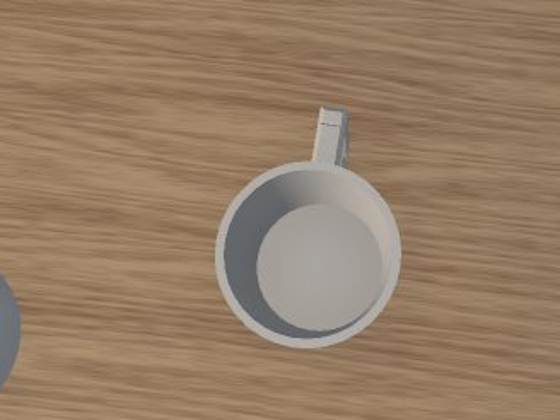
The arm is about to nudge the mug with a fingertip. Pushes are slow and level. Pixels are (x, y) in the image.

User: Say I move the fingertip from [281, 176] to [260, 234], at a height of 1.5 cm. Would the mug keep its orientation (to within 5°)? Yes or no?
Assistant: No
